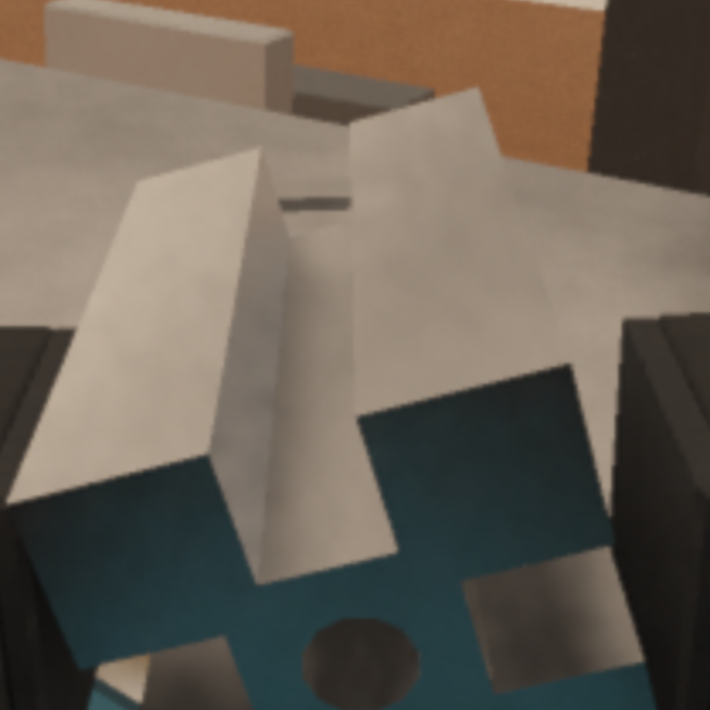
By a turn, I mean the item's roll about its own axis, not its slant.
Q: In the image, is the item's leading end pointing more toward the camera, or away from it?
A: Away

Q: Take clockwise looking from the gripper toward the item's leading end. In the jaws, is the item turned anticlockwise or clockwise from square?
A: Anticlockwise

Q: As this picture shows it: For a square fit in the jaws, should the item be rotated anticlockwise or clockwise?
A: Clockwise
